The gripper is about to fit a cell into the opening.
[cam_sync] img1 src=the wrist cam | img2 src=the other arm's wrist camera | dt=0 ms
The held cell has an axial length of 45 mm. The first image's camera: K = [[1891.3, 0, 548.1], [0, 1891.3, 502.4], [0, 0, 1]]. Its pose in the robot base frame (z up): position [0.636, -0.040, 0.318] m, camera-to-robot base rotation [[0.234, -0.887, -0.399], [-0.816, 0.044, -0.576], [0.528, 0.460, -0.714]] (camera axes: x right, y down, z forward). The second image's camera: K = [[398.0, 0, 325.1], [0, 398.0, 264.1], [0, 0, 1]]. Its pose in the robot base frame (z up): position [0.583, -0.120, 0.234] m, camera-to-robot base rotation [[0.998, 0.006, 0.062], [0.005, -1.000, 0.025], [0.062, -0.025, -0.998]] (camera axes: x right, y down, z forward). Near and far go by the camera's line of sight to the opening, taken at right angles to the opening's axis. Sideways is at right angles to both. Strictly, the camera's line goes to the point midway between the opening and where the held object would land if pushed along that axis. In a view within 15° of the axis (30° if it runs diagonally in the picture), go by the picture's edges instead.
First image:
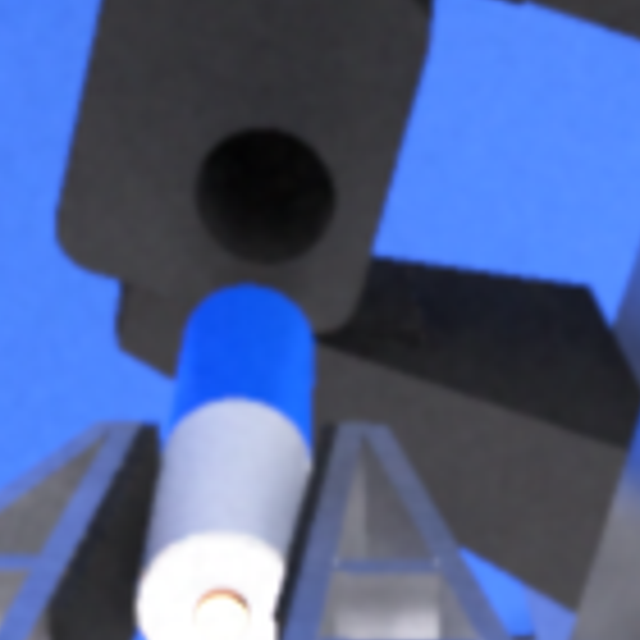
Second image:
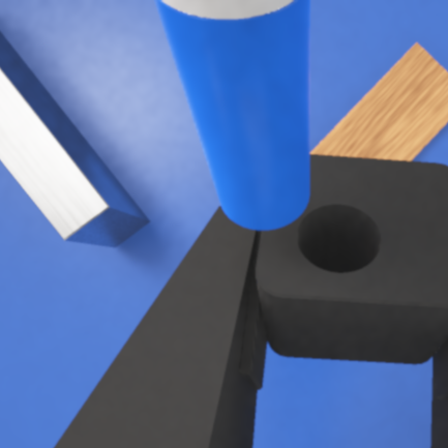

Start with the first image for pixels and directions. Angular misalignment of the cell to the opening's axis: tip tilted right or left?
left
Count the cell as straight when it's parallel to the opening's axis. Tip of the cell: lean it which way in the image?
Right
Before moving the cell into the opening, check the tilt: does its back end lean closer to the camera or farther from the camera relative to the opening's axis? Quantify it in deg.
farther, 1°
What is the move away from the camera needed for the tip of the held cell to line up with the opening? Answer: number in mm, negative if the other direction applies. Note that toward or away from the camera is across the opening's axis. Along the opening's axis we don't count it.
-9
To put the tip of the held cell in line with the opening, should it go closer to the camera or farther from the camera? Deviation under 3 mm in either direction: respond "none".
closer
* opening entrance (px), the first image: (265, 196)
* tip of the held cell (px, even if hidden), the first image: (248, 344)
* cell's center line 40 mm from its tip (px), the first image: (225, 578)
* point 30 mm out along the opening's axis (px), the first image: (223, 311)
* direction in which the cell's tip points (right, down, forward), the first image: [-0.10, -0.45, 0.89]
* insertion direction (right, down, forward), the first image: [-0.04, -0.42, 0.91]
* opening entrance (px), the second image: (339, 236)
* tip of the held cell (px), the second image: (265, 194)
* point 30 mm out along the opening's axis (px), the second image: (371, 11)
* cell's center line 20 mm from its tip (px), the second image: (238, 24)
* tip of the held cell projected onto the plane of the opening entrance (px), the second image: (270, 243)
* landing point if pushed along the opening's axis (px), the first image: (261, 305)
